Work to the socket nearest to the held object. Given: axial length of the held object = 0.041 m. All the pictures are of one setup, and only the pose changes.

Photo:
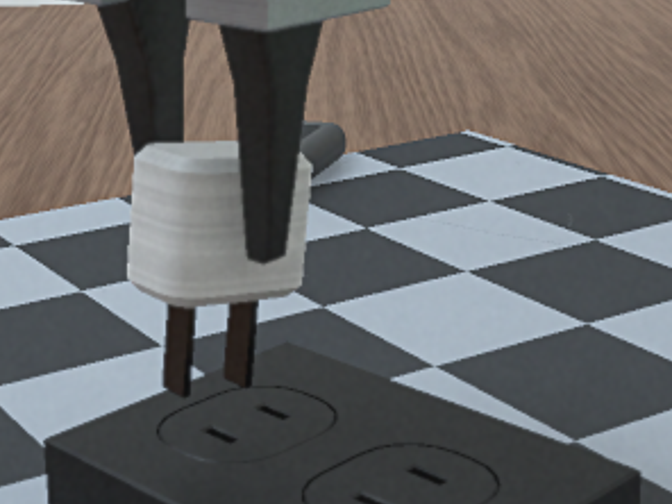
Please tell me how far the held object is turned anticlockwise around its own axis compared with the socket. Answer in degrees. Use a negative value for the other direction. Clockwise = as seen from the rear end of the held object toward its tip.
-7
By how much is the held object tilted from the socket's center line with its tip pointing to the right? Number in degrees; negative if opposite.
-6
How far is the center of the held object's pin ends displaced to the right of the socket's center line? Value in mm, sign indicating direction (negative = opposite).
-7
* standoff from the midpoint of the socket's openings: 9 mm

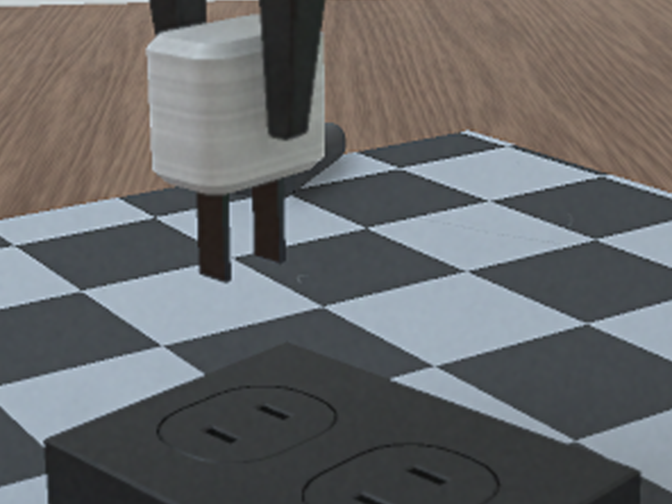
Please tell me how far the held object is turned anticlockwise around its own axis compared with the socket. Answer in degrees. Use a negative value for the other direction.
0
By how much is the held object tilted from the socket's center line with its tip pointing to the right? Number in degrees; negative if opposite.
0
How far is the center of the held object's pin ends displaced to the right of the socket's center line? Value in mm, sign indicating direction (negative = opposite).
0
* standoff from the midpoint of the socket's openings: 28 mm

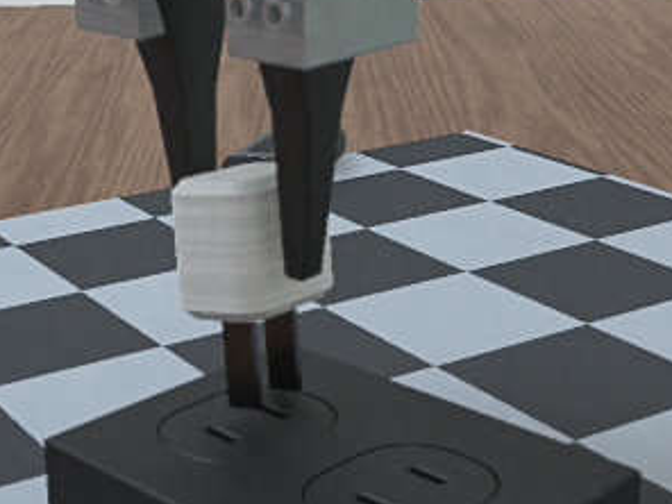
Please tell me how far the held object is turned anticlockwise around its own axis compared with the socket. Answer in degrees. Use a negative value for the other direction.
+12
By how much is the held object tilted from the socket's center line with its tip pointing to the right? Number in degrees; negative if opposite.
+3
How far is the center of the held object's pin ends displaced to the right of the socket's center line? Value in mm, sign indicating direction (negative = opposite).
+3
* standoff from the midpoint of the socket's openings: 1 mm

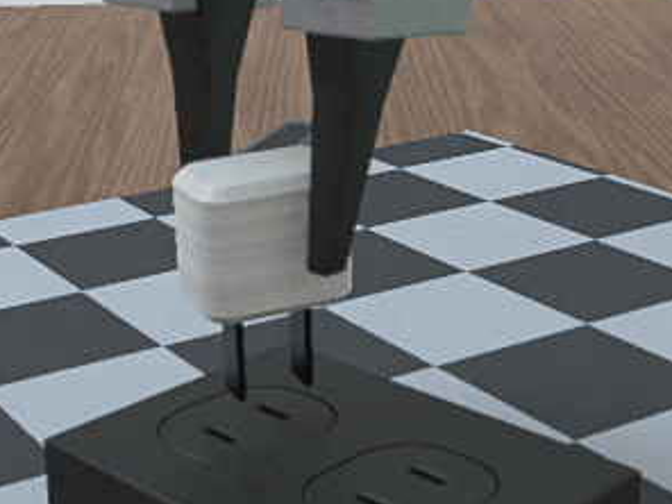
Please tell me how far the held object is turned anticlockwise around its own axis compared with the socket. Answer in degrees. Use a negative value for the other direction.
-21
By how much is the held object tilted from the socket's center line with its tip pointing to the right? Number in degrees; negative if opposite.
+1
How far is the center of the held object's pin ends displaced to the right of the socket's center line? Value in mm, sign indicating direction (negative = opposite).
+4
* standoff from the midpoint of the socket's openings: 5 mm

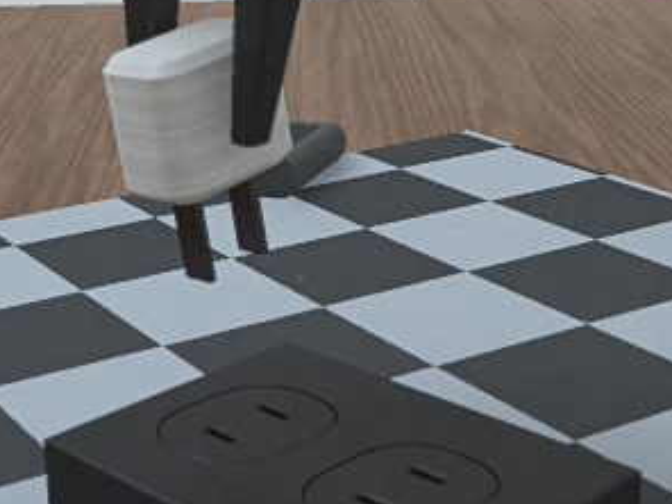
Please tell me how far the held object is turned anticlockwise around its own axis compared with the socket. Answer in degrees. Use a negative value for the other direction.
0
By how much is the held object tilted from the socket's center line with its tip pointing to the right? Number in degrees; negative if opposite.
+8
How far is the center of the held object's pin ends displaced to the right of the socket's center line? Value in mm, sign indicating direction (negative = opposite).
-3
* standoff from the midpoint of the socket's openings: 26 mm
